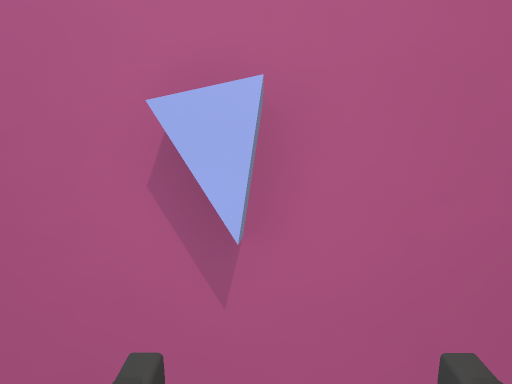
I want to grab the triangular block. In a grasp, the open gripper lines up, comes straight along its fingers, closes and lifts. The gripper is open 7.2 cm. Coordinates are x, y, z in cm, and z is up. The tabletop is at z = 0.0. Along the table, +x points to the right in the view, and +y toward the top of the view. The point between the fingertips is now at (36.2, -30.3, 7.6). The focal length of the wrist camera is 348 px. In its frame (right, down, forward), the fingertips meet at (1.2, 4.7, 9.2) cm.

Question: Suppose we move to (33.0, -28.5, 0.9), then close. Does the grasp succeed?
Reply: No
